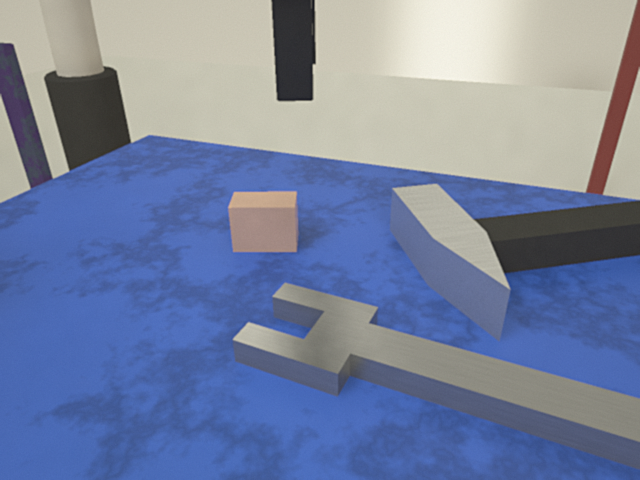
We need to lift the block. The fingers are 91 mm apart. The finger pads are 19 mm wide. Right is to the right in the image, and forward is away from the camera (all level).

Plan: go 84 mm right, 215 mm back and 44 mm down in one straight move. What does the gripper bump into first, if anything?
Nothing
